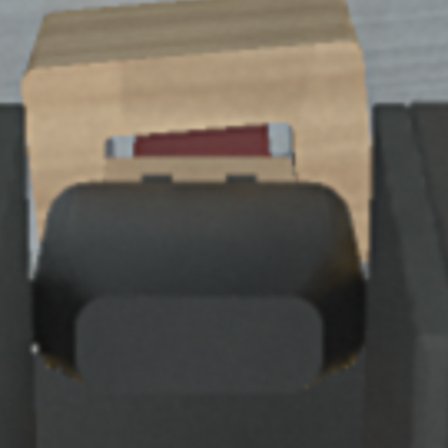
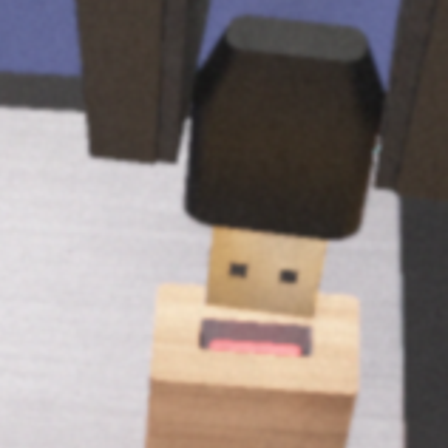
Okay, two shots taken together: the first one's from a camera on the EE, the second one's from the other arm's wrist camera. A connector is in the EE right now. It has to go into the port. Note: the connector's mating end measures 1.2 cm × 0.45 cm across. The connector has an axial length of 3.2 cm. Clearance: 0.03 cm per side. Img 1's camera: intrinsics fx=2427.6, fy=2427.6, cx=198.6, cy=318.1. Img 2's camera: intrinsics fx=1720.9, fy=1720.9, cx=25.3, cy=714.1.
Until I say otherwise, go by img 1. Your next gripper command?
Twist the connector 5° anticlockwise, as seen from its tail end. Then slide it straight in.
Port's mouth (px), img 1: (200, 166)
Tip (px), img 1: (199, 190)
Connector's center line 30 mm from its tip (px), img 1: (199, 332)
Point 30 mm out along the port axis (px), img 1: (201, 299)
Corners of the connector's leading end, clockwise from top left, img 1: (106, 156), (292, 156), (291, 223), (106, 223)
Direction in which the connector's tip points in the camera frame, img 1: [0.00, -0.30, 0.95]
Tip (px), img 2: (260, 299)
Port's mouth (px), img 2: (256, 337)
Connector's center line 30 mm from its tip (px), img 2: (293, 57)
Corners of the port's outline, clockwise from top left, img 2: (200, 317), (313, 324), (313, 357), (197, 349)
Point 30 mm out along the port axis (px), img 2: (288, 107)
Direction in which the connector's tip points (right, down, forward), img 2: [0.01, 0.56, 0.83]
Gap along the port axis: 5.7 mm
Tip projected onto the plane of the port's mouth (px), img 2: (254, 338)
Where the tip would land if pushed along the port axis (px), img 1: (199, 168)
